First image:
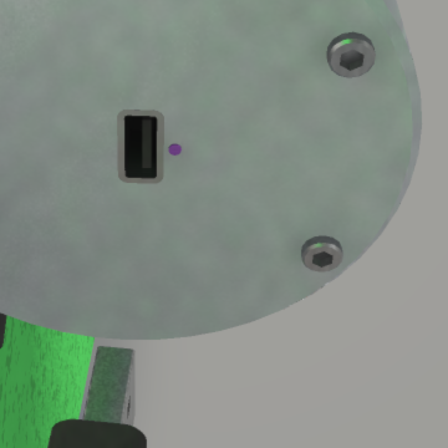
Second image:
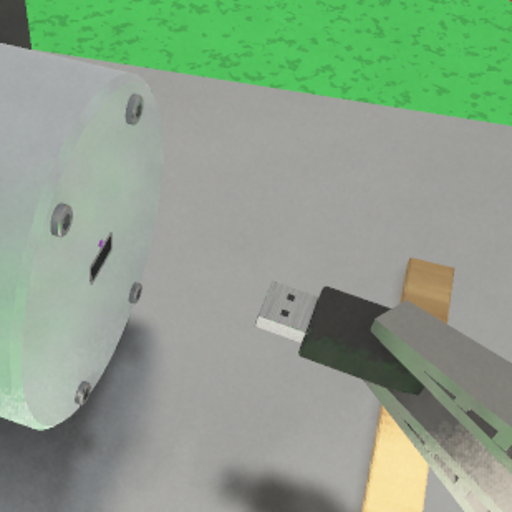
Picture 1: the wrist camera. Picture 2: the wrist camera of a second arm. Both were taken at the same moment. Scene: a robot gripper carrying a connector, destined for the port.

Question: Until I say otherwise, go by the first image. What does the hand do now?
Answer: Tilt the connector's back end 4° right, pivoting on its leading end. Shift the connector 1.2 mm towards the camera. Then guide it straight in.
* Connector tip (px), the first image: (117, 379)
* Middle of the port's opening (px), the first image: (140, 147)
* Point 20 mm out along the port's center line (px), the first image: (132, 239)
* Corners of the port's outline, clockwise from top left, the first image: (124, 114), (157, 116), (156, 178), (124, 177)
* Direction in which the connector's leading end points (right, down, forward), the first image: [0.10, -0.56, 0.82]
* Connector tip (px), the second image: (263, 303)
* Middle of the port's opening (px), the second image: (101, 258)
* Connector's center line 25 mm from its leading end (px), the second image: (363, 338)
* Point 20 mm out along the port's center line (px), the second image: (175, 280)
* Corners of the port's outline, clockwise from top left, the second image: (110, 234), (111, 248), (91, 282), (90, 268)
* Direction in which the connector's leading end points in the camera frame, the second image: [-0.92, -0.35, 0.16]
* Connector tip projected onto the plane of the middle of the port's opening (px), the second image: (103, 256)
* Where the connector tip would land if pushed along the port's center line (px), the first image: (138, 153)
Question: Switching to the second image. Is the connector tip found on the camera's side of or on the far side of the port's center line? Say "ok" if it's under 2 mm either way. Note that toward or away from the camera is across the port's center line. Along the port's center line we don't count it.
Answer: ok
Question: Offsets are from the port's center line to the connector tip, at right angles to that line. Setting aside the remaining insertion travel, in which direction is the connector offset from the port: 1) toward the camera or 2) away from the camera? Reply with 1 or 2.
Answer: 2
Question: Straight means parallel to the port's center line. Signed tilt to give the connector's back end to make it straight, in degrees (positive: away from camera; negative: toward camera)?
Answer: -2°
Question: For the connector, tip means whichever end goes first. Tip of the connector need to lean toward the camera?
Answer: No
